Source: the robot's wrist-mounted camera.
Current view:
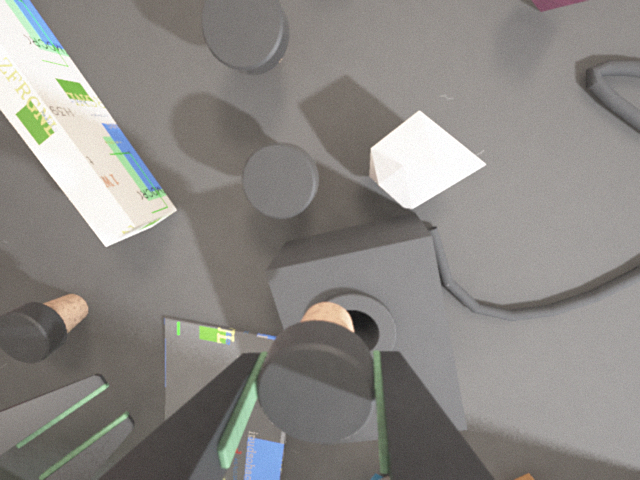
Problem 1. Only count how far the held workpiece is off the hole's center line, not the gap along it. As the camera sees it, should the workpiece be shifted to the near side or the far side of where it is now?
the far side

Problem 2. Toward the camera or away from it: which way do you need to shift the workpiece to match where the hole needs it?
Away

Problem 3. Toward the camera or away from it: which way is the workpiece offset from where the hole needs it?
Toward

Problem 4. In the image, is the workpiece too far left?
Yes

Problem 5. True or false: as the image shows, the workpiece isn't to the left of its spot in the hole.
False

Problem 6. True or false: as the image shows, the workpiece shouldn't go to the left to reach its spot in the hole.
True
